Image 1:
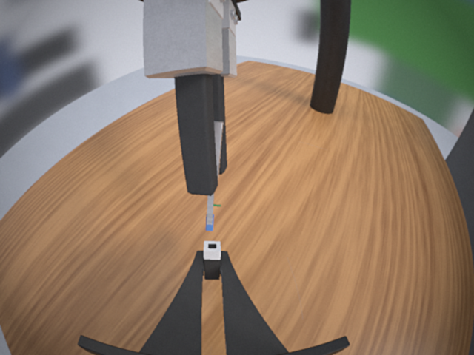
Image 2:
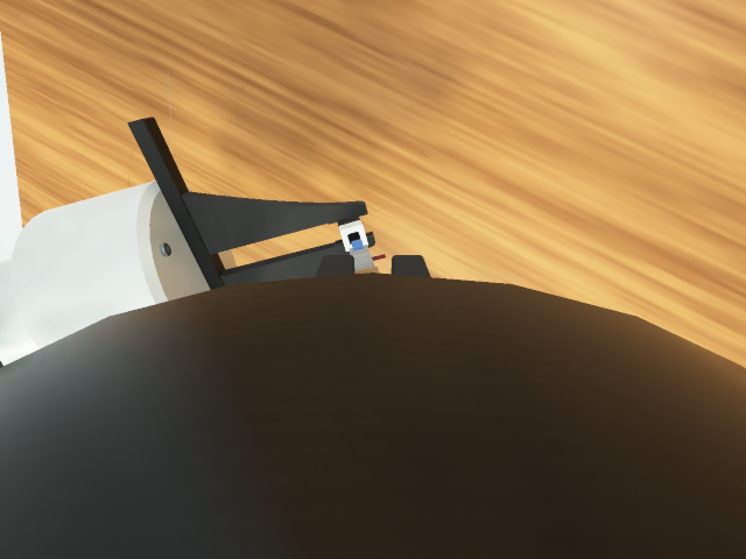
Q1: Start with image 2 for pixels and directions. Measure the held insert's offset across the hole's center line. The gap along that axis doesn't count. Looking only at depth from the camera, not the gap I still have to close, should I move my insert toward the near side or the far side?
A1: Toward the far side.
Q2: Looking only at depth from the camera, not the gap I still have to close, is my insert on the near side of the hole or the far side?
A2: It's on the near side.
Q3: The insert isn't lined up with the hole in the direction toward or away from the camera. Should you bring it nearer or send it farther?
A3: Farther
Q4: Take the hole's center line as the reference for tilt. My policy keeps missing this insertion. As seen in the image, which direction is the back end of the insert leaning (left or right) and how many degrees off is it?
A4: Left, 2 degrees
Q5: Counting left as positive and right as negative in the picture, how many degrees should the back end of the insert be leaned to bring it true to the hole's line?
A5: -2°
